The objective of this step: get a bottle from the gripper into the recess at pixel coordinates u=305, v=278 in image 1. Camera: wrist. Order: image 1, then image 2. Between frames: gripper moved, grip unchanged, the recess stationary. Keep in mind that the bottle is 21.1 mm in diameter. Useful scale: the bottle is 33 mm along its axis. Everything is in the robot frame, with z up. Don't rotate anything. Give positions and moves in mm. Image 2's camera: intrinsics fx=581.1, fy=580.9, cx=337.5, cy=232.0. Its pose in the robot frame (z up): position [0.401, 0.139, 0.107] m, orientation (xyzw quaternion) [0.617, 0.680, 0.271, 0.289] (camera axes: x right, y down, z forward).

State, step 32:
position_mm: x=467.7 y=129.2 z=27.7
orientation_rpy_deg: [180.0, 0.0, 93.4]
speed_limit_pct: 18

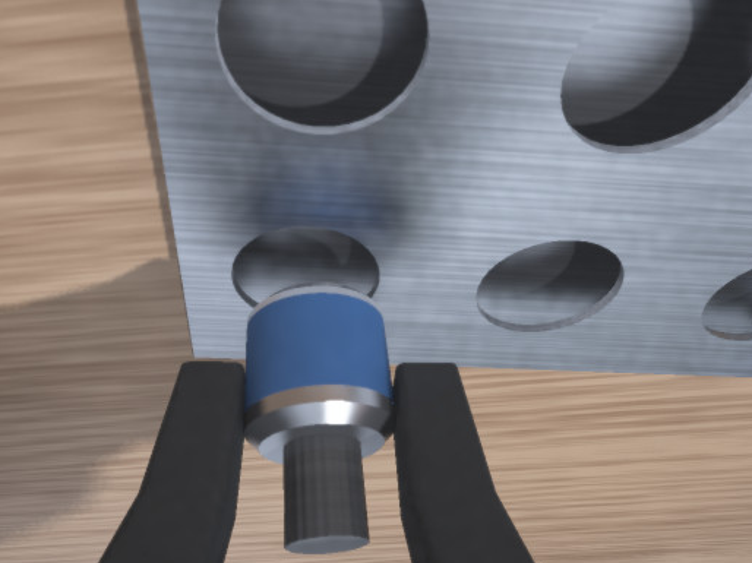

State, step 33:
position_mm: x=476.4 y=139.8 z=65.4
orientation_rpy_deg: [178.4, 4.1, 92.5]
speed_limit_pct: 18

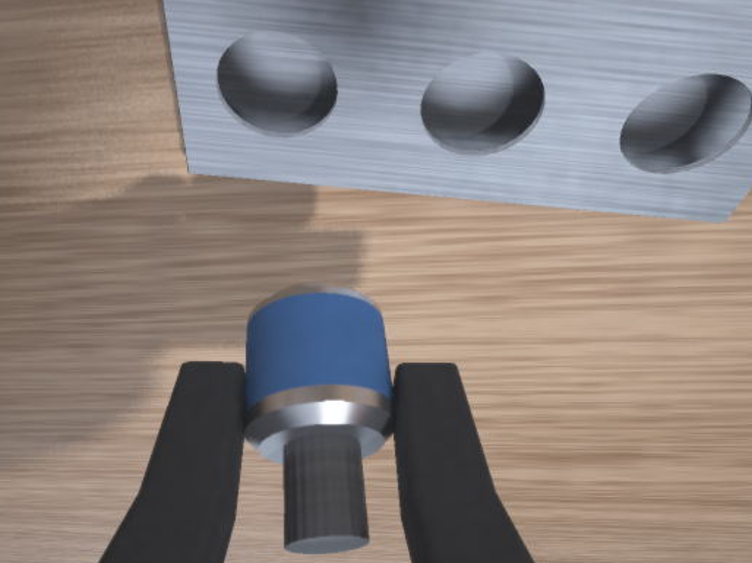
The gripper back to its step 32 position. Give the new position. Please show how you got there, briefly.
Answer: Now at x=476.4 y=139.8 z=65.4
Move by x=-8.7 y=-10.6 z=-37.7
x: 476.4 - 8.7 = 467.7
y: 139.8 - 10.6 = 129.2
z: 65.4 - 37.7 = 27.7
Final answer: x=467.7 y=129.2 z=27.7
